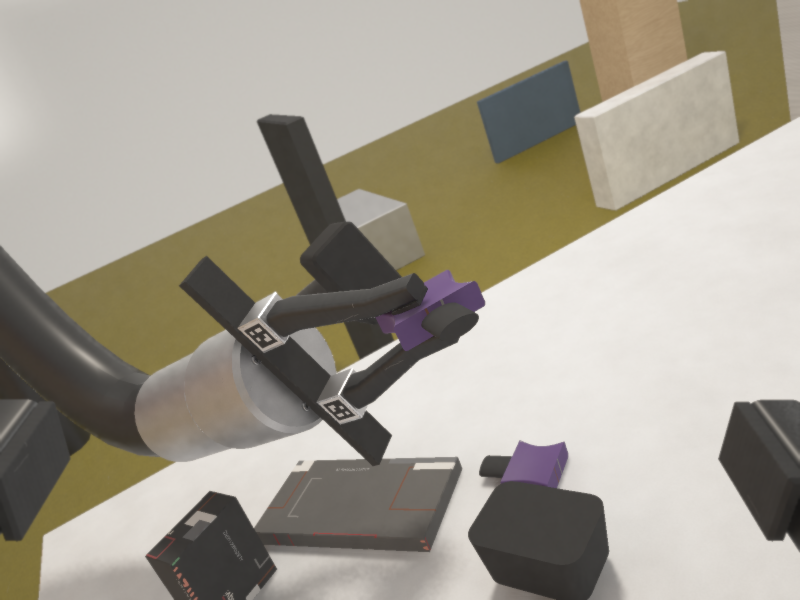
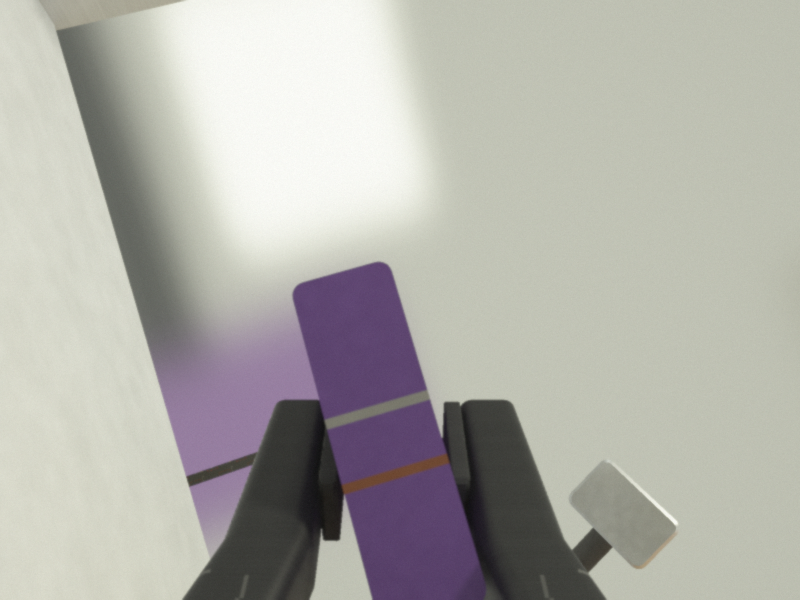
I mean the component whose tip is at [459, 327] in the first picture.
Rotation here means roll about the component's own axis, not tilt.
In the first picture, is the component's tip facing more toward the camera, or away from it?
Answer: Toward
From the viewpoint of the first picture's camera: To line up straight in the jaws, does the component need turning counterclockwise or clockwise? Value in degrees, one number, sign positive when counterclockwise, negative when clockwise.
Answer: 16
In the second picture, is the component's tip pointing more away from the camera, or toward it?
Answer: Away
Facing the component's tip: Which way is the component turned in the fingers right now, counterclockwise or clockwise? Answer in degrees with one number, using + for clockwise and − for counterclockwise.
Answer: 16
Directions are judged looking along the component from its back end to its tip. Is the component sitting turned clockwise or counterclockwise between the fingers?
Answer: Counterclockwise
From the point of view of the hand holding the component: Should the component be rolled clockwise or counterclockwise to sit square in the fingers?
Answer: Clockwise
